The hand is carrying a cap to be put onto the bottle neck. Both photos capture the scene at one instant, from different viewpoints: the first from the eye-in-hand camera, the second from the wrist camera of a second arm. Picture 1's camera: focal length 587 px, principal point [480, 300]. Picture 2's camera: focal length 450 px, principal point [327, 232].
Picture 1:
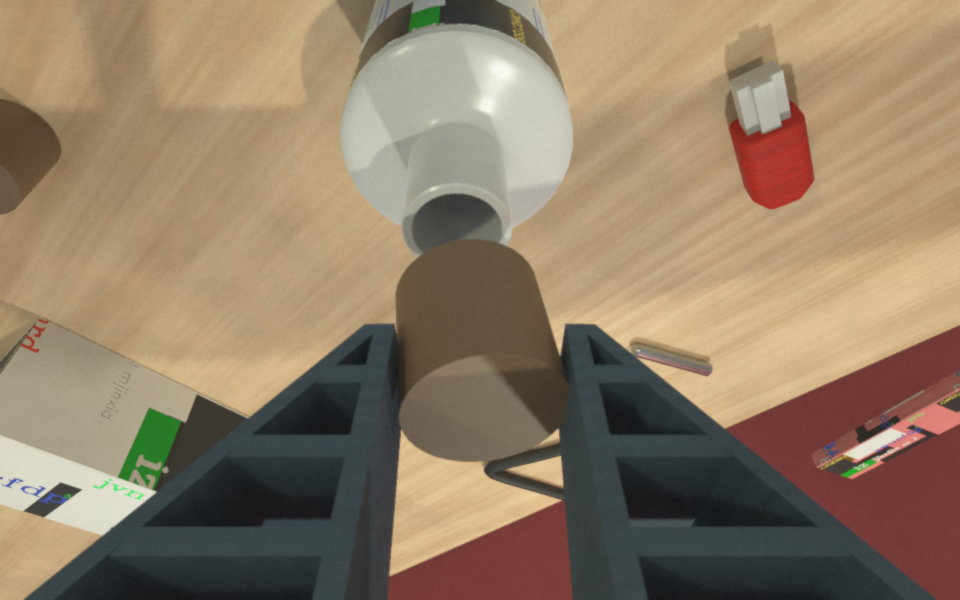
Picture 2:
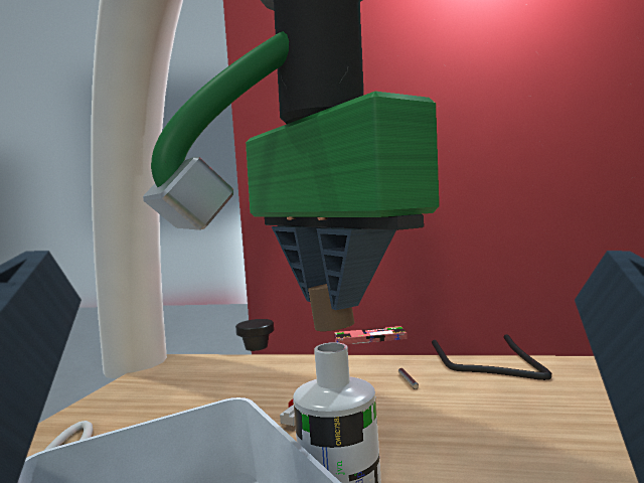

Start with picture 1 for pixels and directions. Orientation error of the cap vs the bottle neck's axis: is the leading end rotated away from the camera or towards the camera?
Away
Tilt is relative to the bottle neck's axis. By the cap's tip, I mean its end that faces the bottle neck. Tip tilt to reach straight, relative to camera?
3° toward the camera.
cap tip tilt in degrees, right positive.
-6
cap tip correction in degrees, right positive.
6
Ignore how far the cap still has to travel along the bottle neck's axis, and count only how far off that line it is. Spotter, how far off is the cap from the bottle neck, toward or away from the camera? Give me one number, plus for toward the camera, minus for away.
-4.5 mm
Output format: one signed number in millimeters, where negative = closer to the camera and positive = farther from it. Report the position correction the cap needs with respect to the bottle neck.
-4.5
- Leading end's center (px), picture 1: [466, 295]
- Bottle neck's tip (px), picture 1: [457, 231]
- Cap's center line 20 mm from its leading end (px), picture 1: [483, 394]
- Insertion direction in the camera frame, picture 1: [-0.02, -0.71, 0.71]
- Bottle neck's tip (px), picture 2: [330, 347]
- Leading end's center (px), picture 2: [334, 326]
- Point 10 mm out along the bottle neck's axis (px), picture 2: [329, 329]
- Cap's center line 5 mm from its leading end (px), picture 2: [333, 317]
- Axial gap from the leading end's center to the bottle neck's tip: 10.7 mm
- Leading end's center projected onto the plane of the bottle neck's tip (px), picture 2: [336, 345]
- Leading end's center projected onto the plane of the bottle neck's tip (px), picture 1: [466, 251]
